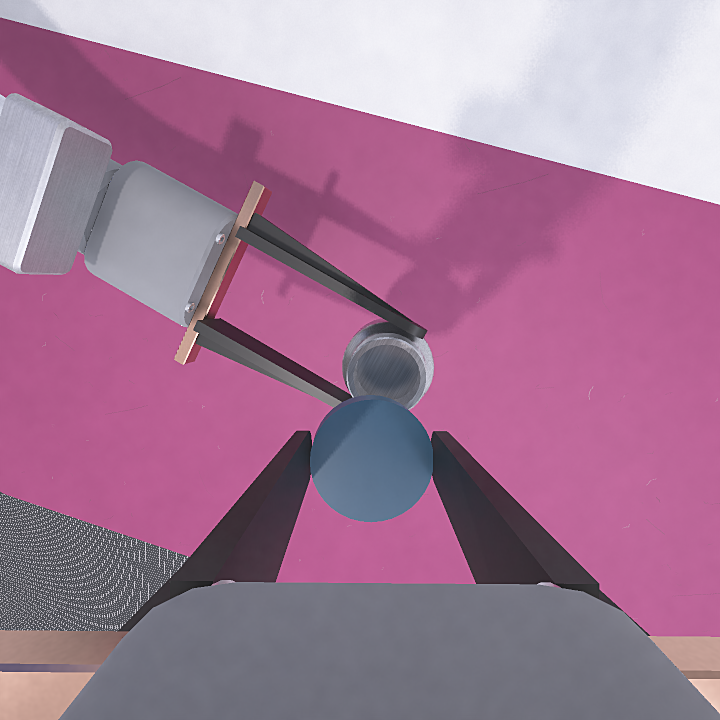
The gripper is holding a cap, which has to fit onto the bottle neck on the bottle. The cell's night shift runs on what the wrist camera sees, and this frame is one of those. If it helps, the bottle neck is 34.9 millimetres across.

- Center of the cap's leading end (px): (369, 451)
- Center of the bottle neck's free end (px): (386, 377)
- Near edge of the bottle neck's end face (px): (391, 339)
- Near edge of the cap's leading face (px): (376, 395)
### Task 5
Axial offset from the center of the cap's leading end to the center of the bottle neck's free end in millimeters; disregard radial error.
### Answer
Can't tell exactly from nearly end-on: roughly 33 to 52 mm. A side view would help.
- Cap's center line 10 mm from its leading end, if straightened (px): (368, 463)
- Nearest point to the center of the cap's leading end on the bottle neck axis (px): (384, 400)
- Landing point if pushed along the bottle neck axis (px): (374, 419)
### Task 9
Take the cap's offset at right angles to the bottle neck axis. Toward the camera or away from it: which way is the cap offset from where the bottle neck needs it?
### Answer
Away
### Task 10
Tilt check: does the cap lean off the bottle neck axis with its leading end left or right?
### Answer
Left
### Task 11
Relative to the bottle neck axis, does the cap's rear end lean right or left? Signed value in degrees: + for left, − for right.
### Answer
-6
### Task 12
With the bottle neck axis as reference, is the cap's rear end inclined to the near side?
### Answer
Yes
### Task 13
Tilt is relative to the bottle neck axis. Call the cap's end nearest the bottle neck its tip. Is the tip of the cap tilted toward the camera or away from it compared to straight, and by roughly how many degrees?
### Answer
Away from the camera, 8°
